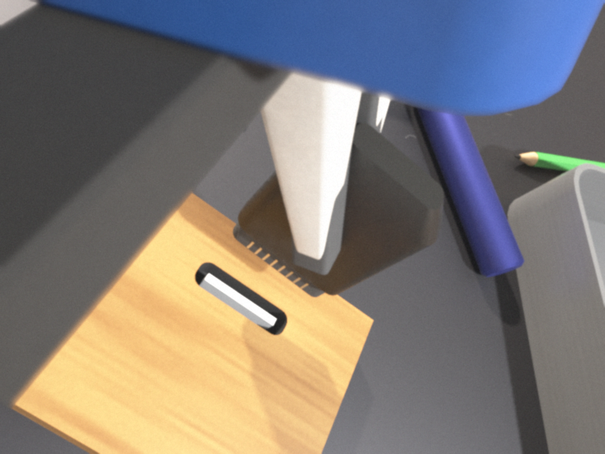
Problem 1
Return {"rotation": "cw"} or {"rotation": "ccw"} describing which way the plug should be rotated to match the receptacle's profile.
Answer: {"rotation": "ccw"}

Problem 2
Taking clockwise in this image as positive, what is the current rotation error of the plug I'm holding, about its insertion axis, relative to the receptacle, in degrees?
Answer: +1.9°

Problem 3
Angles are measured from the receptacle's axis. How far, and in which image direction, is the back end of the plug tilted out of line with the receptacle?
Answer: 1.6° to the right

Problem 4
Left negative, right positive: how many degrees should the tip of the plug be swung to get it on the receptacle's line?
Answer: 1.6°

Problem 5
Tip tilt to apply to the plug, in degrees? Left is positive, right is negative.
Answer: -1.6°

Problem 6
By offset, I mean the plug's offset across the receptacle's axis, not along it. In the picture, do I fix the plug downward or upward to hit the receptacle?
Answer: Fix it downward in the picture.

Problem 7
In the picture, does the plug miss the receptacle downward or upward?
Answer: It misses upward in the picture.

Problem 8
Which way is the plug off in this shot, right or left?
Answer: It's off to the right.
